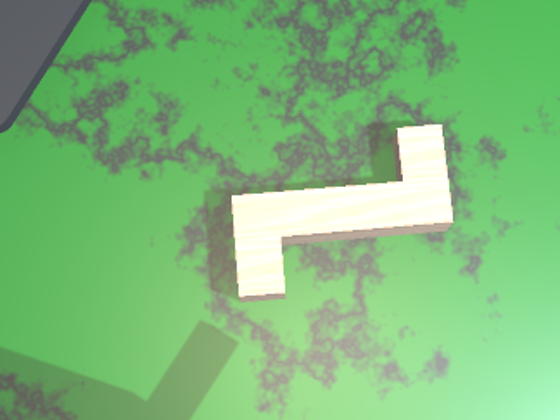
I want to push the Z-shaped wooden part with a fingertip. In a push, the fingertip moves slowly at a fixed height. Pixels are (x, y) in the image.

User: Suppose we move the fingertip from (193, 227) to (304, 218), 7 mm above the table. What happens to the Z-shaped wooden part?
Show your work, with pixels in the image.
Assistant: In the image, it goes mostly right.
The center of mass is at (341, 213).
The push's line passes through the center of mass.
Pushing right, through the center of mass, slides it with almost no turn.
Answer: It slides along with almost no turn.
